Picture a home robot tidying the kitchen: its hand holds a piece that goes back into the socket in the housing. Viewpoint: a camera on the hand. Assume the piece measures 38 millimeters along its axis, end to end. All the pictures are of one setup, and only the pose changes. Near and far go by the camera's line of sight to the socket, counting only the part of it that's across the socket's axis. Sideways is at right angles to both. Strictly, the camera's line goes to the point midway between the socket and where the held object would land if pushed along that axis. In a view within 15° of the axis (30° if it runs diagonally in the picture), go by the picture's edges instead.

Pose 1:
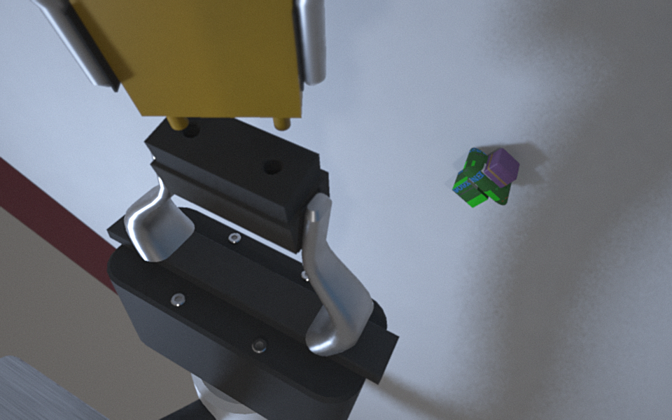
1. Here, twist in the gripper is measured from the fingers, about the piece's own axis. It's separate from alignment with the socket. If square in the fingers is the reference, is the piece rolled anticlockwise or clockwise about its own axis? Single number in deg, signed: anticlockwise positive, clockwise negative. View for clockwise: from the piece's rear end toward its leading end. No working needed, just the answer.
0

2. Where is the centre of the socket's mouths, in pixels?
(230, 147)

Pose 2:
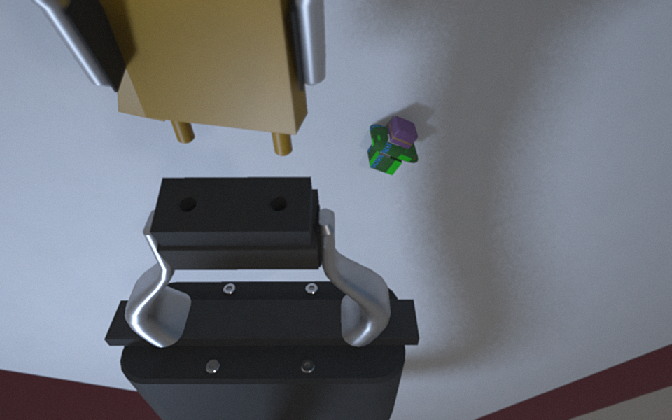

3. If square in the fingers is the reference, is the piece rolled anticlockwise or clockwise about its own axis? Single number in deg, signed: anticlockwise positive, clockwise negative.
-14

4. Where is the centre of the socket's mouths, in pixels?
(233, 203)
